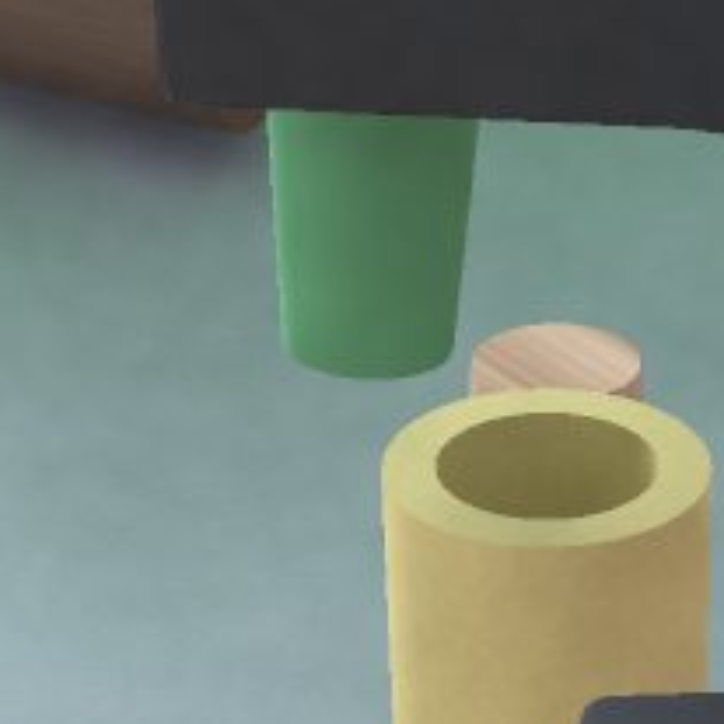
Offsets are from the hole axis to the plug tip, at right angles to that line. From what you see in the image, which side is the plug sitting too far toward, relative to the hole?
The left

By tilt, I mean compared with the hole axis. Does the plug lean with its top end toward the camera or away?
away

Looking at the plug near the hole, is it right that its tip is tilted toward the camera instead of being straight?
Yes

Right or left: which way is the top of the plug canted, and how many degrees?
Right, 4 degrees

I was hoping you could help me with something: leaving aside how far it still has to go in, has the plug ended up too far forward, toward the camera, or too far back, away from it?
back

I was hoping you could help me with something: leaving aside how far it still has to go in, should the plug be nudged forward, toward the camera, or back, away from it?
forward
